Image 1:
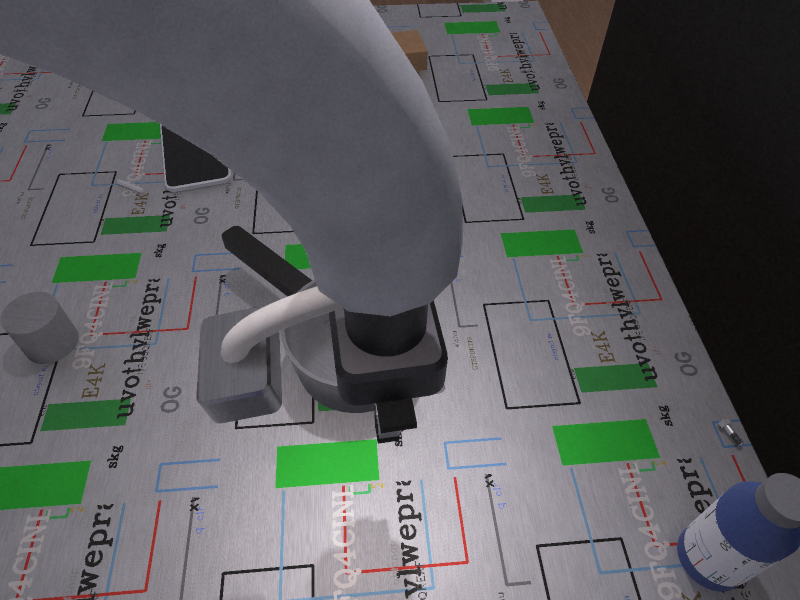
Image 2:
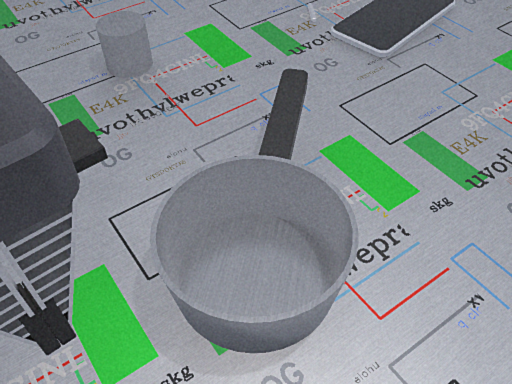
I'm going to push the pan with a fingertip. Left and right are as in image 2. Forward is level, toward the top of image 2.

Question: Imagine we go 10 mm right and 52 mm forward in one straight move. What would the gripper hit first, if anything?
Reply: Nothing
